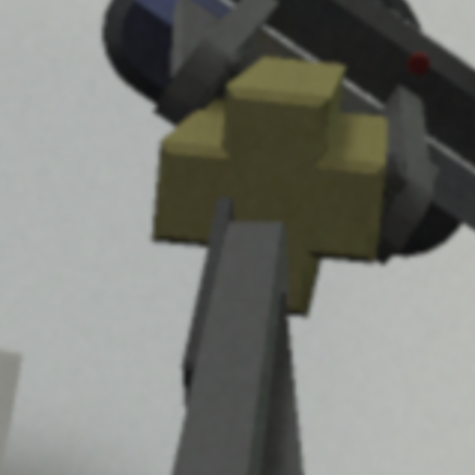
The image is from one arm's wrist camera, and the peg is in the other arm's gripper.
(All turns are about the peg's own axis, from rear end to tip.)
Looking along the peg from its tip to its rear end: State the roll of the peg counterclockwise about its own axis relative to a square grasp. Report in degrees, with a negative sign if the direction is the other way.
29
